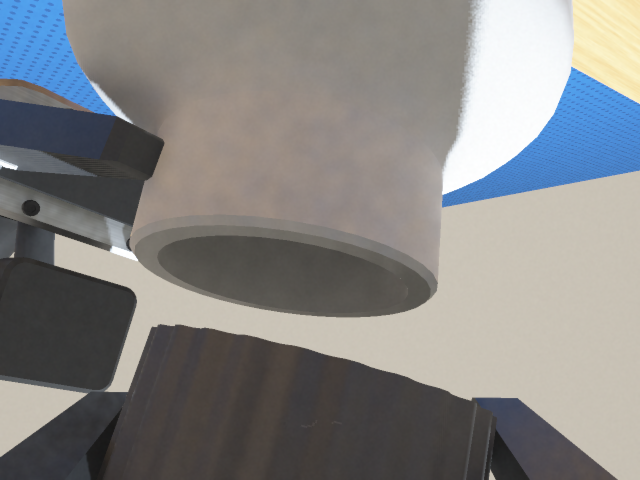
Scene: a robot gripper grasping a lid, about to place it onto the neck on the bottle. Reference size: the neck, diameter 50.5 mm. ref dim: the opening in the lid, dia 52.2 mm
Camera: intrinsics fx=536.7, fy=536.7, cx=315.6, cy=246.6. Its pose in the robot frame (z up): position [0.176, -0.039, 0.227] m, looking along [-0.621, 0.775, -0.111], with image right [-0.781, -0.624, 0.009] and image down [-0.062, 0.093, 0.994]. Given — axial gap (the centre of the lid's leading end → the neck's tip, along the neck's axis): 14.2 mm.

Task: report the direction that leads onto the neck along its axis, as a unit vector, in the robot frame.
[-0.25, 0.09, -0.96]
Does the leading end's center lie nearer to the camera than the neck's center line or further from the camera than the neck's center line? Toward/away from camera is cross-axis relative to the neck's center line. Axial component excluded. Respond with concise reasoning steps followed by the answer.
Leading end at [319, 377], neck at [283, 281]
Gap along the axis ≈ 14.2 mm
Pushed straight on, it lands at [329, 296]
Its miss has a component of 8.7 px further from the camera
Scale that way ≈ 1.49 px/mm
Offset = 8.7 / 1.49 = 5.8 mm
Answer: Further
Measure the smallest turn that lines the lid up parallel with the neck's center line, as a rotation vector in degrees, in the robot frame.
[4, -5, -2]
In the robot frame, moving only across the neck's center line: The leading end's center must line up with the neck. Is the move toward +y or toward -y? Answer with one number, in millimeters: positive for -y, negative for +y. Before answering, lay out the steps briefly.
Move to the right ≈ -8.2 mm, along [-0.79, -0.60, 0.14]
Move further from the camera ≈ -5.8 mm, along [-0.57, 0.79, 0.22]
y: -8.2 × -0.6 + -5.8 × 0.79 = 0.3 mm
Answer: -0.3
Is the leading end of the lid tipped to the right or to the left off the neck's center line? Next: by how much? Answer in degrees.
Right, 7°
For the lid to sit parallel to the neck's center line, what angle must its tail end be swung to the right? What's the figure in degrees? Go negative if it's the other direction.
7
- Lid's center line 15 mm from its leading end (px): [296, 471]
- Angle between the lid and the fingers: 61°
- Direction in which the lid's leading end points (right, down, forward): [0.25, -0.91, 0.33]
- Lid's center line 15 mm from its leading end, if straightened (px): [307, 473]
